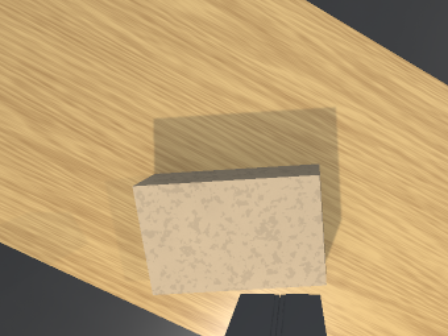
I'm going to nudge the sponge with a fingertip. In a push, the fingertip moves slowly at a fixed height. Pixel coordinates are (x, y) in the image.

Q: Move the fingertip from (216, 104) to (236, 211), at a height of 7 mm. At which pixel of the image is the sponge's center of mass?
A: (237, 227)

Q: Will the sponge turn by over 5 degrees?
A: No
